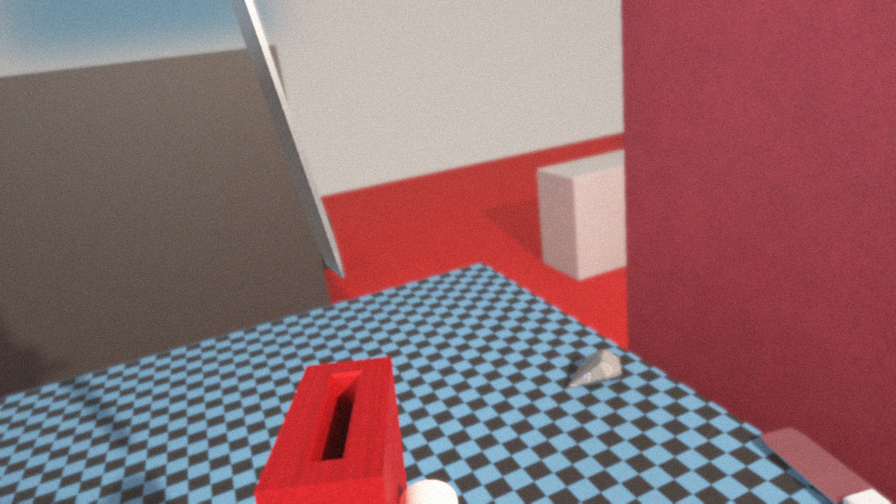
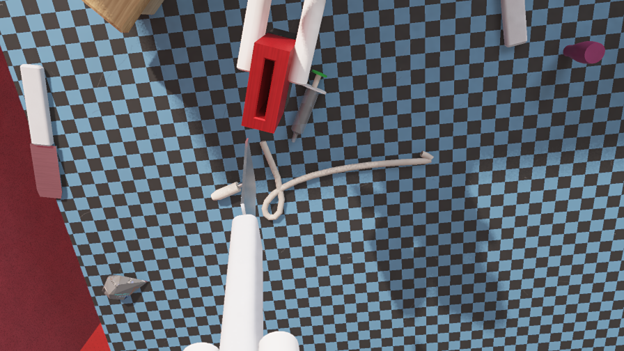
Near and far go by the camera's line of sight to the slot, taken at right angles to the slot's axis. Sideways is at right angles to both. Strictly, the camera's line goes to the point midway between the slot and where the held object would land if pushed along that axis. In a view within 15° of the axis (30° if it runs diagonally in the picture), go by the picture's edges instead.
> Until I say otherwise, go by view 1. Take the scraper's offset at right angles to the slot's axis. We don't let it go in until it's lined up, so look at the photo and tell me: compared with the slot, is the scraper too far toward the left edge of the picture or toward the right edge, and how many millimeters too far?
Toward the right edge, 3 mm
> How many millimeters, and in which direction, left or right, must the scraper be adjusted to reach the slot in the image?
3 mm, left
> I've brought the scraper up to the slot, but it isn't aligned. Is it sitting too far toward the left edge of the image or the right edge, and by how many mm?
The right edge, 3 mm
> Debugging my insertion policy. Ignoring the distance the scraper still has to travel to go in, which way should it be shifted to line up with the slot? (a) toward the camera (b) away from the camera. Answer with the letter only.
a
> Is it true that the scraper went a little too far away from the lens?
Yes
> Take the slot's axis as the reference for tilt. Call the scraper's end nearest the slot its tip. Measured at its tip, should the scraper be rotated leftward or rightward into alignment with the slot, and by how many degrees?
Leftward, 11°
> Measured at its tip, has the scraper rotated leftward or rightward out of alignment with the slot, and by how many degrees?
Rightward, 11°
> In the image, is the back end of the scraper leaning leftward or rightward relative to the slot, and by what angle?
Leftward, 11°
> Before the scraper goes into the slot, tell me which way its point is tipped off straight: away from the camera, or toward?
Toward
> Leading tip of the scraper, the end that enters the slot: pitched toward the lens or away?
Toward the lens
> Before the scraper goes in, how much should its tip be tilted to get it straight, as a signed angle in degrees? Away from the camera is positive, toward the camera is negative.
+3°
